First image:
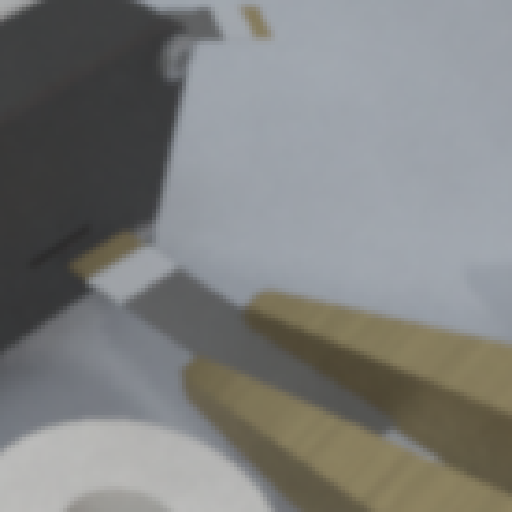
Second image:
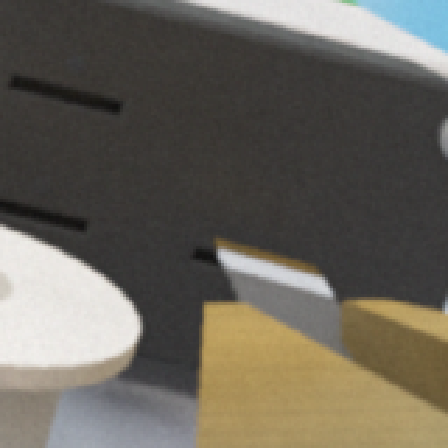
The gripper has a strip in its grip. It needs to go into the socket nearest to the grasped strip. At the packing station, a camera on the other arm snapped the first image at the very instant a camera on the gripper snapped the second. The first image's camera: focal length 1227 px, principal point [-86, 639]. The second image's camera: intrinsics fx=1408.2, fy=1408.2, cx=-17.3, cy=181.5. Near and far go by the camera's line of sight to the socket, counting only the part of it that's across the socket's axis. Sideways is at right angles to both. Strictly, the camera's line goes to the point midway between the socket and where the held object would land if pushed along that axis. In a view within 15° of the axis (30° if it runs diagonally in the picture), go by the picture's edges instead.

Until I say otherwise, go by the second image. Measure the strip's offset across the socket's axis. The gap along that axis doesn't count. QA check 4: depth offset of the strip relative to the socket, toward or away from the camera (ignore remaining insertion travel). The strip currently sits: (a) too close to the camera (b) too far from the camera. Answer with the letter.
a

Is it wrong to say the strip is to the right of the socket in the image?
No

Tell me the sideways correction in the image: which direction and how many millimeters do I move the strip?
Left, 2.5 mm

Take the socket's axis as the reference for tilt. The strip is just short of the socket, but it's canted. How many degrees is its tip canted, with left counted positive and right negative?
-2°

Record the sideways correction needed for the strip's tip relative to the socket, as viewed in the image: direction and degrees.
Left, 2°

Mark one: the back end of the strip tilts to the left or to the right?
left

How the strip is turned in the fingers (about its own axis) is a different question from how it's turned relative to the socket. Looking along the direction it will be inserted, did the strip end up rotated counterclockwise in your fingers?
No

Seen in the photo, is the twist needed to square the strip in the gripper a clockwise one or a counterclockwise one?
It's a counterclockwise twist.
